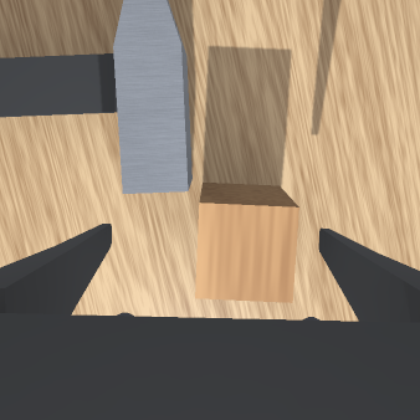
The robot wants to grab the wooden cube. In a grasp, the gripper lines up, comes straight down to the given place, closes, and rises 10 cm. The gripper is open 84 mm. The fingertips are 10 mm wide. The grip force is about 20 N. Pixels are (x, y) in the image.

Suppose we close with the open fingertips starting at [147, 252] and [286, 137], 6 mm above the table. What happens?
It slips out as the fingers close.
